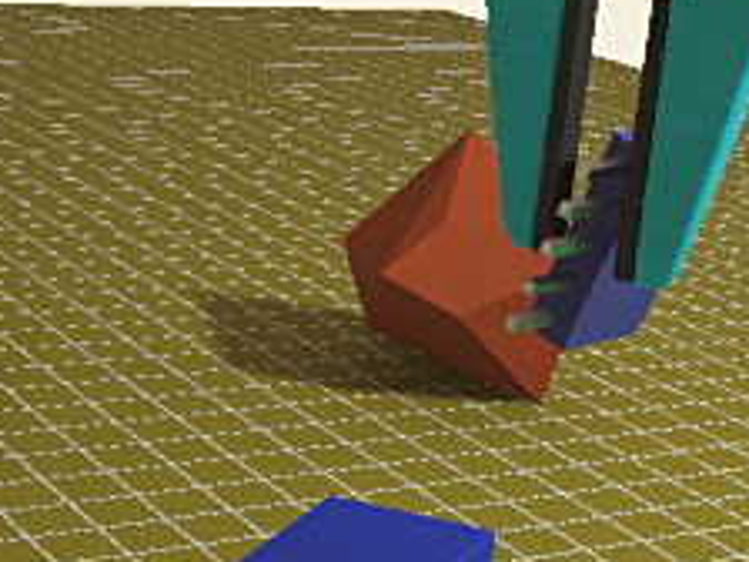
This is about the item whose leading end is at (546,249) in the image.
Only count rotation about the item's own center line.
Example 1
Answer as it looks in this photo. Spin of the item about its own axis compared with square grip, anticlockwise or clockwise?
clockwise

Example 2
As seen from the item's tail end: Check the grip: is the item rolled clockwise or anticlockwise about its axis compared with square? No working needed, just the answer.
anticlockwise
